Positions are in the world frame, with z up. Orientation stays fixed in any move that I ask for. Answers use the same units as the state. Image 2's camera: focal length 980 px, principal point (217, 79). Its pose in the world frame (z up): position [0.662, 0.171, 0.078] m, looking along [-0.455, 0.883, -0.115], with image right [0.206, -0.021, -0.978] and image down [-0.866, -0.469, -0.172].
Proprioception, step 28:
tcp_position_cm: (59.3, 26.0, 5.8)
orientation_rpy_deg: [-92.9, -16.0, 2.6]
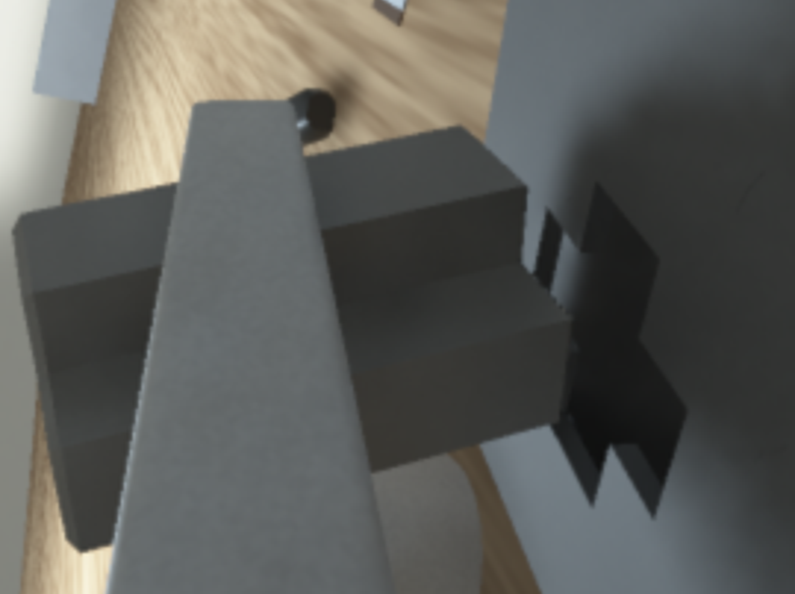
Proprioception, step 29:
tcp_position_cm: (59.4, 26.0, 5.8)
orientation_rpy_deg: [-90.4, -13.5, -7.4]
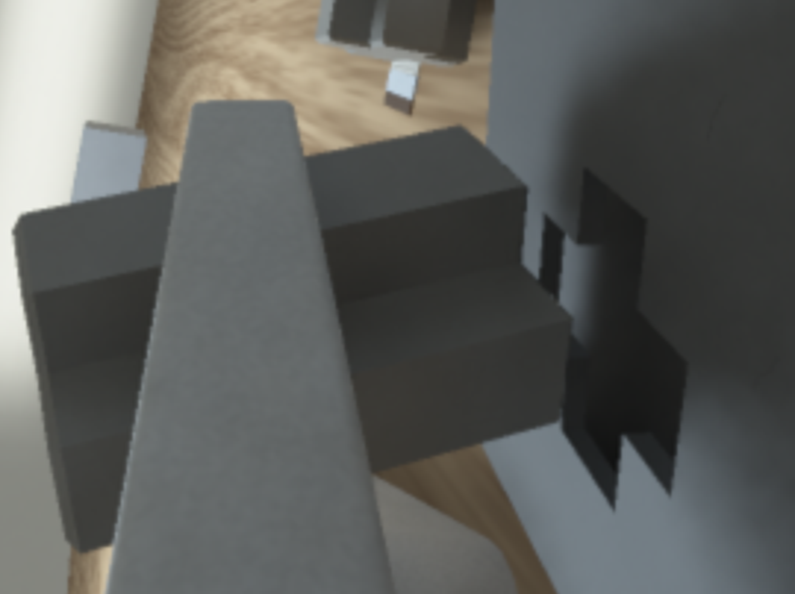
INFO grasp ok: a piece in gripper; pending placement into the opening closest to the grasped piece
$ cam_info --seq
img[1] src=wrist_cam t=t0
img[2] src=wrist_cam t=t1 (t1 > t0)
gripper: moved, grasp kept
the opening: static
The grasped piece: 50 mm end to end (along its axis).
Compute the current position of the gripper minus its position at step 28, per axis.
(0.1, 0.0, 0.0)
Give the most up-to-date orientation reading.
[-90.4, -13.5, -7.4]
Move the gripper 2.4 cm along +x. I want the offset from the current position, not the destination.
(2.4, 0.0, 0.0)
